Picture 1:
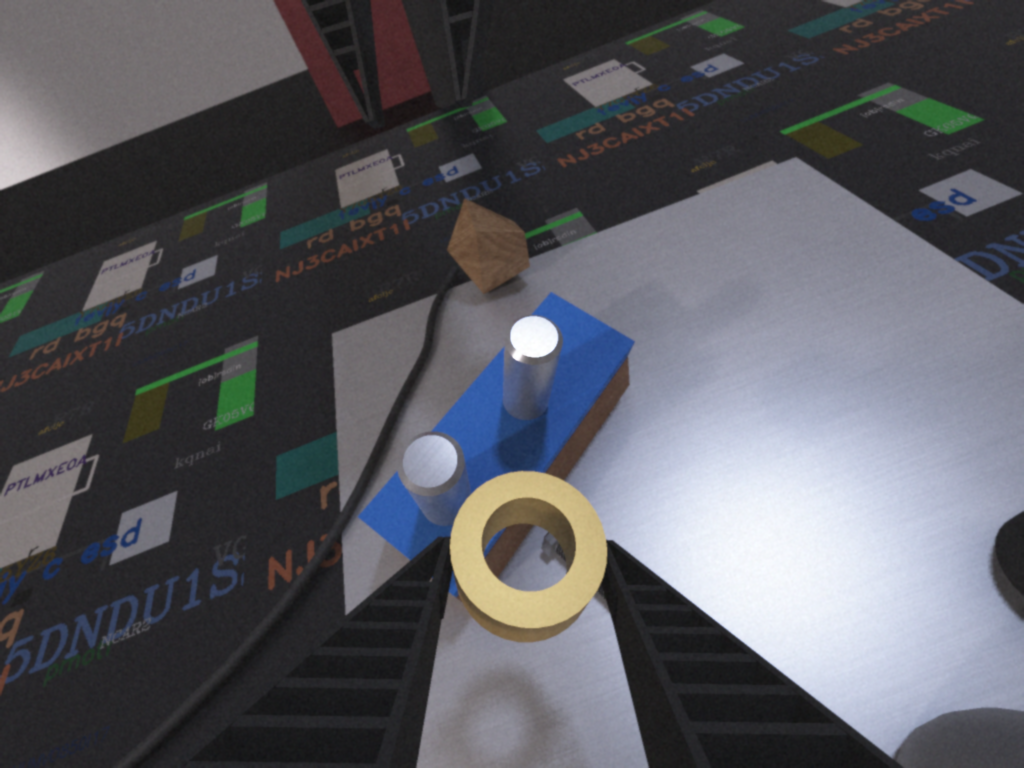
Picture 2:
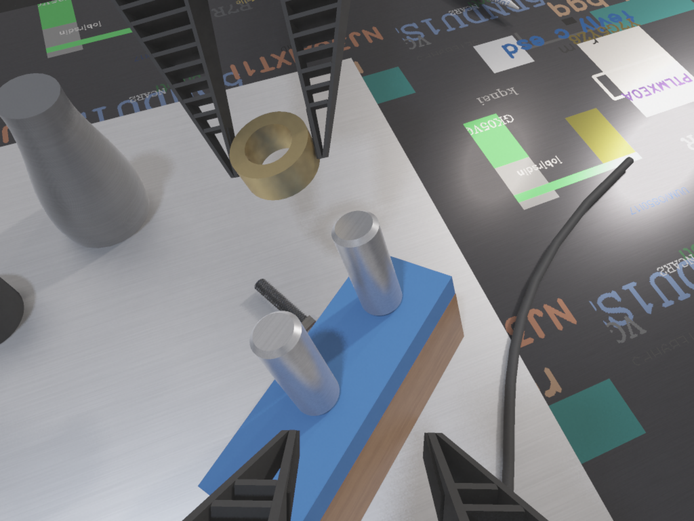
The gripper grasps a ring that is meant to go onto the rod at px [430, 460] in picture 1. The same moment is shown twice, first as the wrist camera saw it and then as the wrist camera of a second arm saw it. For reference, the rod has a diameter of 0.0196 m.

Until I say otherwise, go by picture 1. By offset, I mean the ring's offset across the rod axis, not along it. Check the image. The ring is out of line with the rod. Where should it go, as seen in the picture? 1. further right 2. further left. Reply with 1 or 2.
2
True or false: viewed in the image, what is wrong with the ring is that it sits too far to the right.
True
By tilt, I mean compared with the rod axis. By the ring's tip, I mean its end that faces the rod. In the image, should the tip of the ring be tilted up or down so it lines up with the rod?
up
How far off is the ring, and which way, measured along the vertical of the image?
29.3 mm toward the bottom
